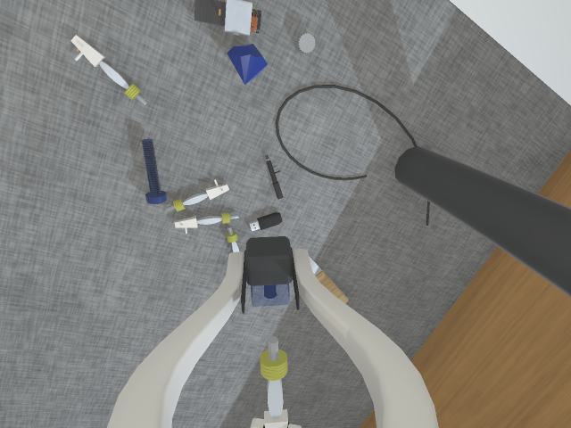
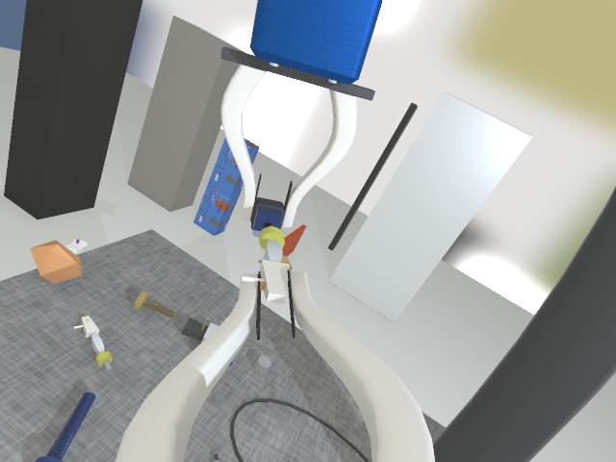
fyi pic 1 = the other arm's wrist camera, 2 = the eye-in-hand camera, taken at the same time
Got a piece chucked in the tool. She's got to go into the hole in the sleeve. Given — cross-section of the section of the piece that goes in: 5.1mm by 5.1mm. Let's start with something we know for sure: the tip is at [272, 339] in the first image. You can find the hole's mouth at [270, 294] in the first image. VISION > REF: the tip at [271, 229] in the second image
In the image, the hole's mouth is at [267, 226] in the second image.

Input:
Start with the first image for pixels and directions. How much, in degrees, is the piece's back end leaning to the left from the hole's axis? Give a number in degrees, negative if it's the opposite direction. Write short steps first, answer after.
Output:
Tip at [272, 339]
50 mm back along its center line: [275, 413]
If it were straight, that would be at [276, 407]
The difference has a component of 0.5 px to the left
At about 1.79 px/mm, that's 0.5 / 1.79 = 0.3 mm
Its back end leans asin(0.3 / 50) = 0° that way
Final answer: 0
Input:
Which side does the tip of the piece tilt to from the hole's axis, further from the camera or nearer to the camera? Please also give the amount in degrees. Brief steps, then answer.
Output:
Tip at [272, 339]
50 mm back along its center line: [275, 413]
If it were straight, that would be at [276, 407]
The difference has a component of 5.7 px nearer to the camera
At about 1.71 px/mm, that's 5.7 / 1.71 = 3.3 mm
Its back end leans asin(3.3 / 50) = 4° that way, so its tip points further from the camera
Final answer: 4° further
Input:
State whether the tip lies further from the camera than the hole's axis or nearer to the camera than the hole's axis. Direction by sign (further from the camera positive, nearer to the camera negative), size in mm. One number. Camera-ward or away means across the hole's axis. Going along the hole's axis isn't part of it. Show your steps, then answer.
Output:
The first image: tip at [272, 339], hole at [270, 294]
The second image: tip at [271, 229], hole at [267, 226]
Let g be the gap along the axis, d the offset away from the first image's camera, and s the offset to the right in the first image
s ≈ 0.2 mm
In the first image it looks 22.1 mm out along the axis: 0.8 g - 0.6 d = 22.1
In the second image it looks 1.9 mm out along the axis: 0.4 g + 0.89 d + 0.21 s = 1.9
Solving: g = 21.8 mm, d = -7.7 mm
Final answer: -7.7
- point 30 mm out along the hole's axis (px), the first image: [272, 340]
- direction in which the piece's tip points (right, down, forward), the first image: [-0.02, -0.94, -0.33]
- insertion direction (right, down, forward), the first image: [-0.02, -0.92, -0.39]
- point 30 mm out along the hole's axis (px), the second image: [268, 246]
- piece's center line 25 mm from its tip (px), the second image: [272, 245]
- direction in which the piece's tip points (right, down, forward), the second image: [-0.13, -0.35, 0.93]
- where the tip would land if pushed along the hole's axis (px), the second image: [270, 216]
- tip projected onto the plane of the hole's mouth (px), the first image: [271, 304]
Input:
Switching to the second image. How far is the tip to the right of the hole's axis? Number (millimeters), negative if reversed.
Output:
+2.1
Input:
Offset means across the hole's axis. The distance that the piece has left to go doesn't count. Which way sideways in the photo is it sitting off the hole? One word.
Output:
right
